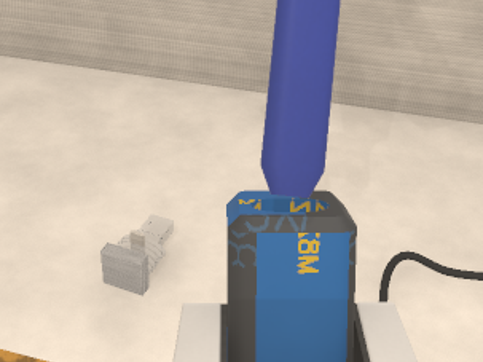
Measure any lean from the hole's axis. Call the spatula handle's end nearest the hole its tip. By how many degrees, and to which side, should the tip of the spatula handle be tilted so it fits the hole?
4.8° to the right
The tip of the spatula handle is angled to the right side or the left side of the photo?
It is angled to the left side.
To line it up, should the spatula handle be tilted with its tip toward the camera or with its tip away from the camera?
Tilt it 14.1° with its tip away from the camera.
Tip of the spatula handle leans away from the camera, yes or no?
No
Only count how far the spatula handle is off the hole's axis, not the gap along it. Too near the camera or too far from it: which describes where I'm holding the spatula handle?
Too near the camera.
